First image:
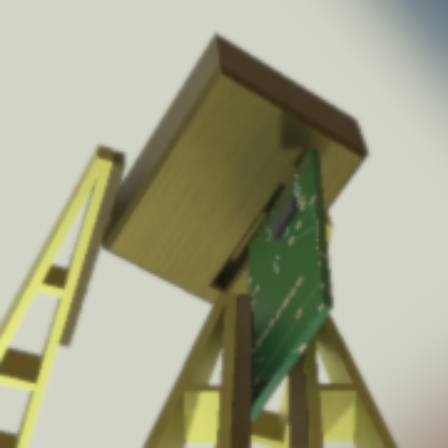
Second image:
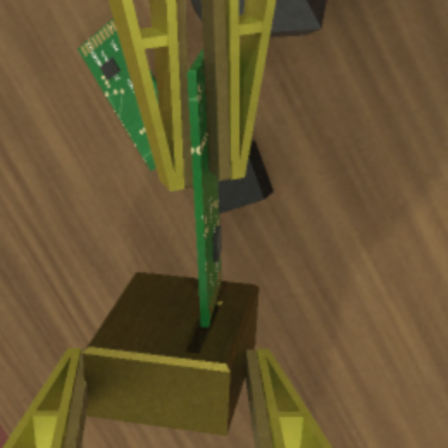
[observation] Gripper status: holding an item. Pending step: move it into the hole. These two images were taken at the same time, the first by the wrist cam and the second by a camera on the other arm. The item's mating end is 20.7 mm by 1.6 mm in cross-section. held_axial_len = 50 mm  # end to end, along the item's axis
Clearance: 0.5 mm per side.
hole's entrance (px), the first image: [253, 240]
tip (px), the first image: [283, 199]
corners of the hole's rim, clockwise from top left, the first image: [281, 186], [295, 193], [226, 291], [213, 284]
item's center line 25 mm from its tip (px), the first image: [285, 271]
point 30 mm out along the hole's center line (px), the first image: [266, 332]
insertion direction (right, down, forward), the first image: [-0.09, -0.56, 0.82]
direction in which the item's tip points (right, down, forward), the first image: [-0.02, -0.56, 0.83]
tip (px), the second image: [211, 303]
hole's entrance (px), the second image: [203, 325]
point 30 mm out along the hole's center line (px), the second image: [207, 183]
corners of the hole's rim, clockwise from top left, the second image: [207, 301], [219, 302], [198, 352], [185, 350]
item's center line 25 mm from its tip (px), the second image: [206, 191]
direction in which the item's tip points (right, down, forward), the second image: [0.06, 0.83, 0.55]
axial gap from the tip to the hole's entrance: 0.5 mm
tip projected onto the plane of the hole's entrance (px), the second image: [211, 305]
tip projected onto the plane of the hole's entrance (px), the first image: [283, 197]

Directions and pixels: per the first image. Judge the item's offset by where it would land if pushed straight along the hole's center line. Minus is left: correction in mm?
-6.2 mm

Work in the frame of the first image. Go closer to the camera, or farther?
Farther.

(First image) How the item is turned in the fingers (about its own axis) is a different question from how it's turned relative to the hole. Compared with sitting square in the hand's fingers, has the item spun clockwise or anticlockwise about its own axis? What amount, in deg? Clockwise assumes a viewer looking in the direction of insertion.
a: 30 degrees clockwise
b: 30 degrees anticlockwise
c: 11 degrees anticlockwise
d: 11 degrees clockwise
a

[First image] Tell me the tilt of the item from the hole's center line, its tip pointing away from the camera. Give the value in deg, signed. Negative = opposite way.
+1

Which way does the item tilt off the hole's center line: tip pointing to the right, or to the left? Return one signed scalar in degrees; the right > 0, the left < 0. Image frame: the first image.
+4

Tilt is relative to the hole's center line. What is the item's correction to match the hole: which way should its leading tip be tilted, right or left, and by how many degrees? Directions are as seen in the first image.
Left, 4 degrees

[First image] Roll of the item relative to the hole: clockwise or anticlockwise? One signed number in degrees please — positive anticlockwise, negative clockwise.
+3

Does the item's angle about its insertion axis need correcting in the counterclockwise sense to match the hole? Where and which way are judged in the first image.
No.
